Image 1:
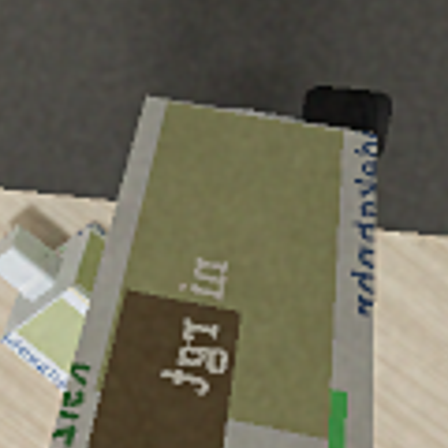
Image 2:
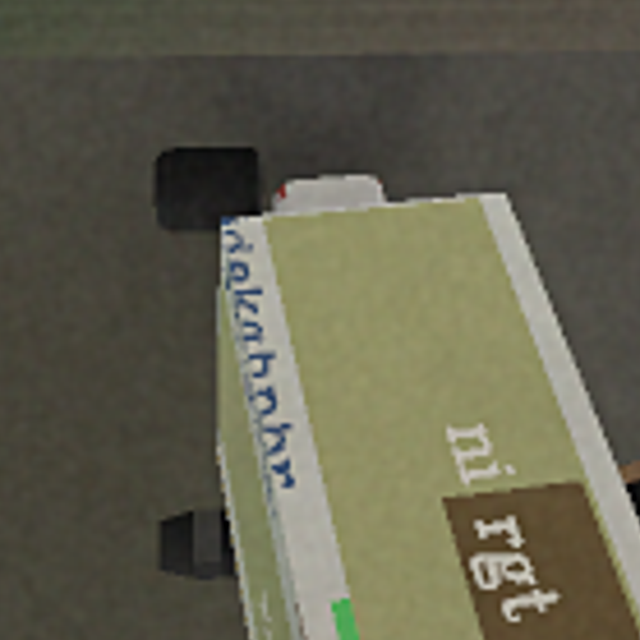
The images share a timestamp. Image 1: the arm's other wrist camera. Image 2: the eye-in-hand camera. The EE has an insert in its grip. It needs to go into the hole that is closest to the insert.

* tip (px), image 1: [255, 145]
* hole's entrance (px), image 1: [344, 123]
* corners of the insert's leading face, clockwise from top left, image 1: [217, 103], [303, 117], [292, 187], [208, 172]
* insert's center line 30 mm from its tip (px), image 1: [217, 410]
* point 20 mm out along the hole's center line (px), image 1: [366, 289]
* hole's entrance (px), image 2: [209, 190]
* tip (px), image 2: [325, 216]
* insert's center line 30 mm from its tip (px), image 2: [429, 595]
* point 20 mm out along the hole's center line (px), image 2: [216, 406]
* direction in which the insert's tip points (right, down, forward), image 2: [-0.19, -0.55, 0.81]
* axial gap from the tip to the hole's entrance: 3.6 mm
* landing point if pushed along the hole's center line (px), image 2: [321, 182]
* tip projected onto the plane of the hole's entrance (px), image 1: [254, 119]

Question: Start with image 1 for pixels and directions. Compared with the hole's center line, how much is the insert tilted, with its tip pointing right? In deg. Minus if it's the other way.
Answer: 5.9

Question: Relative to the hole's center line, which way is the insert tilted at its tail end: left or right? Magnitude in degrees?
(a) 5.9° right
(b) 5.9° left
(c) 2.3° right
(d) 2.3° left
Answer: b

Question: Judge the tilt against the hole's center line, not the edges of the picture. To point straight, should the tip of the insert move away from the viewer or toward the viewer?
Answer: toward
